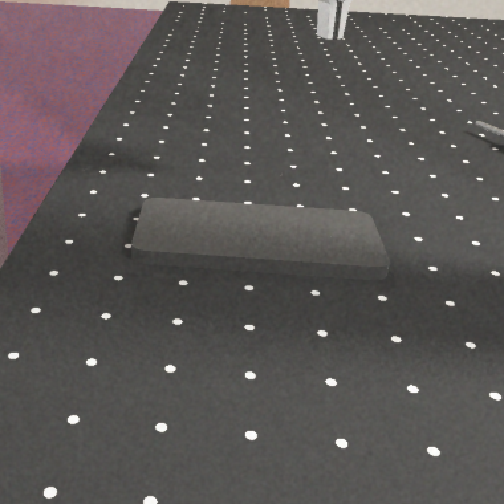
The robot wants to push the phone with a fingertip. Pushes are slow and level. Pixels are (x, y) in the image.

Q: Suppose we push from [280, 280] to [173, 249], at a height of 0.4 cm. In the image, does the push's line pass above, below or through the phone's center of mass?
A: Below it

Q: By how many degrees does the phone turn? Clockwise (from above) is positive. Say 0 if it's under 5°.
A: 12
